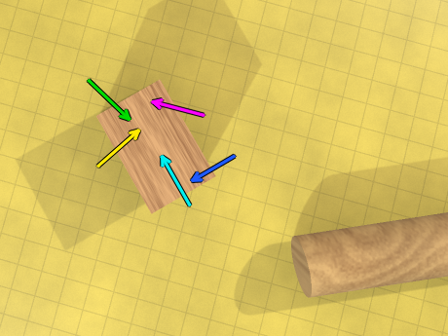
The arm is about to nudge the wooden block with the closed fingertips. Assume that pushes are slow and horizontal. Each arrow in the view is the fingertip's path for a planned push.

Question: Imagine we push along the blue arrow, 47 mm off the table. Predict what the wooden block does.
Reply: It slides, and turns clockwise by about 20° (seen from above).
